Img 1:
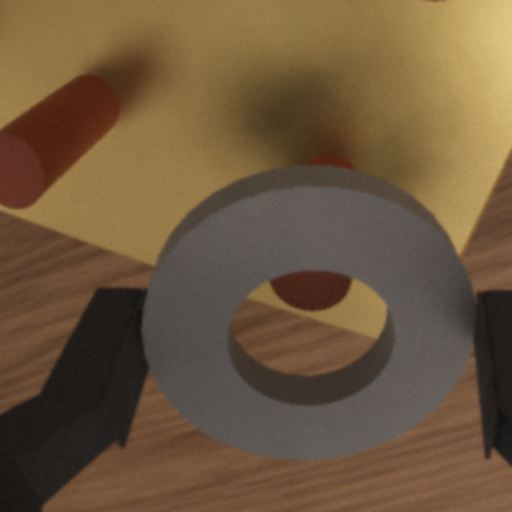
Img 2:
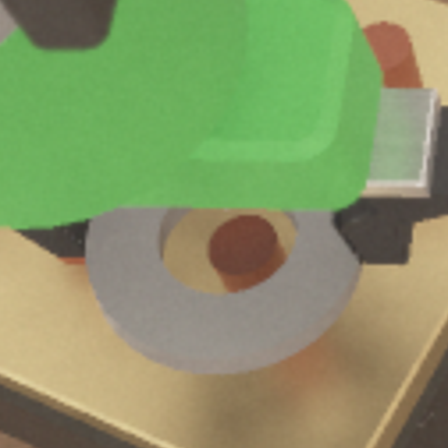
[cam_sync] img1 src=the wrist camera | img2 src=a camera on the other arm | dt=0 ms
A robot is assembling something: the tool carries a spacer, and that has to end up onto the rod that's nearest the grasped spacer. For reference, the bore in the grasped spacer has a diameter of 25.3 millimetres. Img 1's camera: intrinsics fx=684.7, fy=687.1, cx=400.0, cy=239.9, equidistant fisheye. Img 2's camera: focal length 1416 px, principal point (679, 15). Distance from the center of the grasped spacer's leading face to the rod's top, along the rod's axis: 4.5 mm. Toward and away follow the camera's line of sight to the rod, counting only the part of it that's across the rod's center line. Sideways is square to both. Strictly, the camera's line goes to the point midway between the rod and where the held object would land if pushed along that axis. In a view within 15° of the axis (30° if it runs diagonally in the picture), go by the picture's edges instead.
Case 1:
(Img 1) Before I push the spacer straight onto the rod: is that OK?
Not yet. Swing the spacer's tail end 10° left, pivoting on its leading end. Then guide it straight on.
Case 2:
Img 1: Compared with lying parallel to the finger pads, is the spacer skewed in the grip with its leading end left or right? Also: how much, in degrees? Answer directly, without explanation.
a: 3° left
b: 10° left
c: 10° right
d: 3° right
b
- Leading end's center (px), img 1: (308, 313)
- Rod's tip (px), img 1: (309, 276)
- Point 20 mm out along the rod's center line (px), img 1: (293, 353)
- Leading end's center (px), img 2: (231, 252)
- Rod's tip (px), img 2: (242, 244)
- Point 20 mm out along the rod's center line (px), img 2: (214, 193)
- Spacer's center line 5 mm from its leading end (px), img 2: (229, 240)
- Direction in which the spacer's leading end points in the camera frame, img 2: [-0.16, 0.60, 0.79]
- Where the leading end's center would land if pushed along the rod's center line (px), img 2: (237, 263)
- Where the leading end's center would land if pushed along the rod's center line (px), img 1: (311, 298)
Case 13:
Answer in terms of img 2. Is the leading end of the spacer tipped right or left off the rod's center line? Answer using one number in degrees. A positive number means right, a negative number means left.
-8
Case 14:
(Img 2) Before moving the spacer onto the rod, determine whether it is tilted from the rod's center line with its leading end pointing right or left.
Left
